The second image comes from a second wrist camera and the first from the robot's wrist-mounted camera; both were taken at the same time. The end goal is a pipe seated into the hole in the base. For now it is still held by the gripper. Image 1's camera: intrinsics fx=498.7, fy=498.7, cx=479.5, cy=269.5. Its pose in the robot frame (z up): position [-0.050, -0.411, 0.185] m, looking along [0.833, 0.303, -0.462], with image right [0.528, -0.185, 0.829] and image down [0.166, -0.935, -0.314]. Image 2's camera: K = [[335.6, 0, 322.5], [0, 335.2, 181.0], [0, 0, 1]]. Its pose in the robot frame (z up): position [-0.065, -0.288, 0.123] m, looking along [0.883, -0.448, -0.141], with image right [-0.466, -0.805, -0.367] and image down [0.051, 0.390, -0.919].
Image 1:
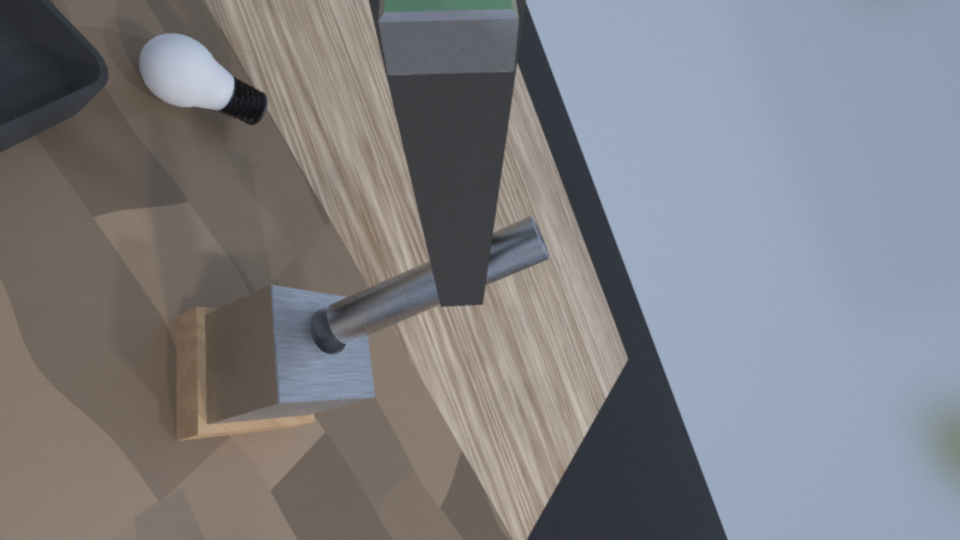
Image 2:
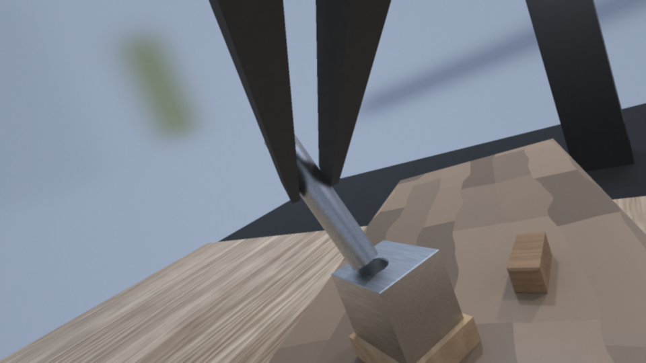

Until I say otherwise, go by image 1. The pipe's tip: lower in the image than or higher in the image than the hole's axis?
Higher
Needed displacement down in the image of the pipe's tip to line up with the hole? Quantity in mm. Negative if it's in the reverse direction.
+1.1
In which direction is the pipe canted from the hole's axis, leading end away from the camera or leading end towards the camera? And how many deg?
Towards, 16.0°
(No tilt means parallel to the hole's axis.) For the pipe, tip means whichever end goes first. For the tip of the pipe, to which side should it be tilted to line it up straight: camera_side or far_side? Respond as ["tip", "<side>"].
["tip", "far_side"]
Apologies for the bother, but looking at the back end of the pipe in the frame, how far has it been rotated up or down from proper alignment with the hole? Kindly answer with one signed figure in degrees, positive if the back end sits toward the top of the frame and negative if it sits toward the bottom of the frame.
+2.5°
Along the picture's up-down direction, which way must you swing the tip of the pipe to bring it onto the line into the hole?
Upward
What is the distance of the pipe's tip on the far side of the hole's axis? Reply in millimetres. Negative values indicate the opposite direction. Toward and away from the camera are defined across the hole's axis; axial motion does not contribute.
+2.2
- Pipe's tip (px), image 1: (340, 323)
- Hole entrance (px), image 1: (329, 331)
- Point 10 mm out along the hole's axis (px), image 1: (349, 323)
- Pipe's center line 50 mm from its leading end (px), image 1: (465, 269)
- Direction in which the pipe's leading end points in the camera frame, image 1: [-0.90, 0.39, 0.20]
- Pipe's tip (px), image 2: (365, 260)
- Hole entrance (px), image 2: (372, 266)
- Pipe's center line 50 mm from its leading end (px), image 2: (307, 179)
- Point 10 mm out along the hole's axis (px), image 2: (365, 248)
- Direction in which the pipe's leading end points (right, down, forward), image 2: [0.58, 0.82, -0.02]
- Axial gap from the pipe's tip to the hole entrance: 4.0 mm
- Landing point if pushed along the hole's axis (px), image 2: (367, 267)
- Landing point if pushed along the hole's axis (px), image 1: (332, 326)
